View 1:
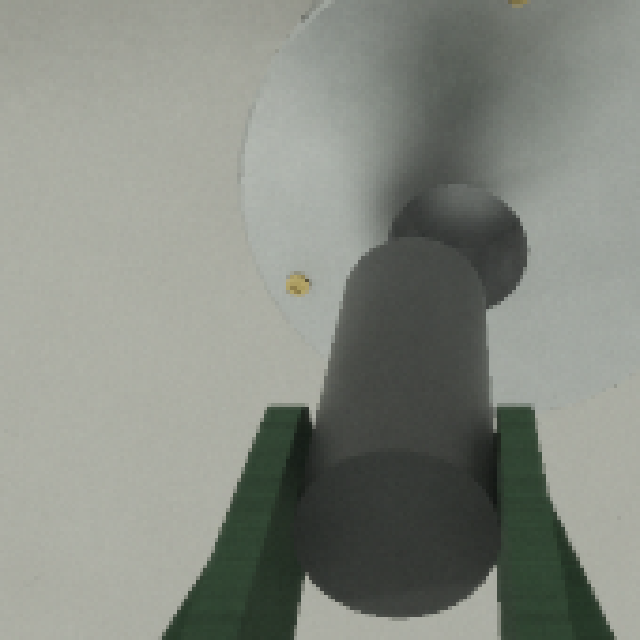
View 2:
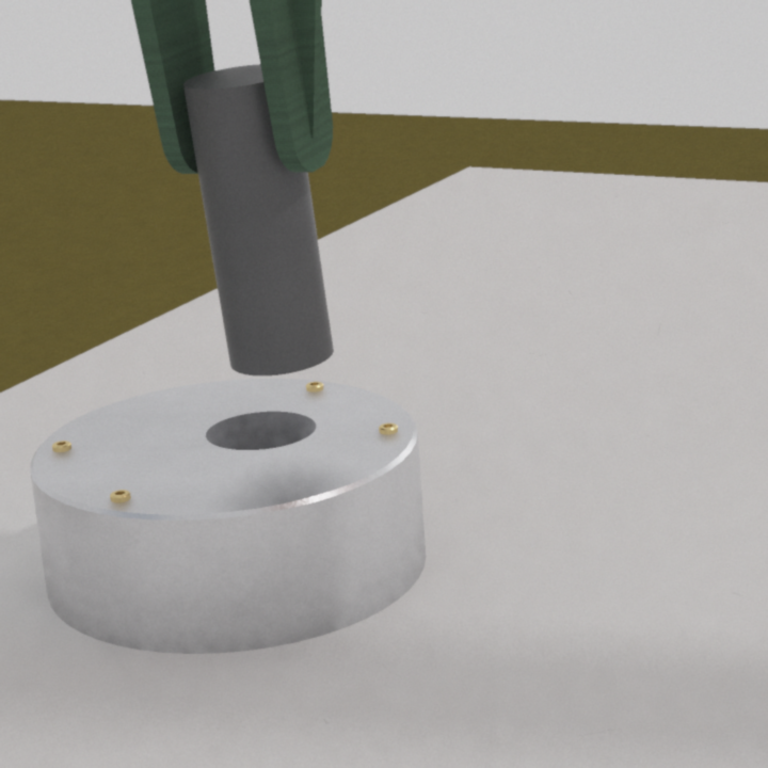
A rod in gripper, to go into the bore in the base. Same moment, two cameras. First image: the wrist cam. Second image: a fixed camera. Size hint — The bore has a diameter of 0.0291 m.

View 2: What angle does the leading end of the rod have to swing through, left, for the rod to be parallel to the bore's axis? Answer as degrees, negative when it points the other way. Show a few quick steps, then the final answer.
Leading end at (282, 357)
50 mm back along its center line: (252, 169)
If it were straight, that would be at (265, 166)
The difference has a component of 12.6 px left
At about 4.03 px/mm, that's 12.6 / 4.03 = 3.1 mm
Its back end leans asin(3.1 / 50) = 4° that way, so its leading end points right
Answer: 4
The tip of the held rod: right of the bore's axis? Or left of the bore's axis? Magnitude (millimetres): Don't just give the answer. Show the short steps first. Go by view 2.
Leading end at (282, 357), bore at (260, 430)
Gap along the axis ≈ 20.2 mm
Pushed straight in, it lands at (288, 430)
Its miss has a component of 27.5 px right
Scale that way ≈ 3.83 px/mm
Offset = 27.5 / 3.83 = 7.2 mm
Answer: right, 7.2 mm
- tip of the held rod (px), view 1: (414, 303)
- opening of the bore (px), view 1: (457, 252)
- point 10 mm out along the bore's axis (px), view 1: (455, 273)
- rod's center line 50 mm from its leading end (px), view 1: (403, 442)
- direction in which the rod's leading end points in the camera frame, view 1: [0.00, -0.48, 0.88]
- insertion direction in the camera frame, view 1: [0.04, -0.53, 0.85]
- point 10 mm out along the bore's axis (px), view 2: (257, 394)
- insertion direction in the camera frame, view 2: [0.07, 0.94, 0.32]
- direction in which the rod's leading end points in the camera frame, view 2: [0.13, 0.93, 0.35]
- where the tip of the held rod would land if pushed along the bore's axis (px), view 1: (421, 259)
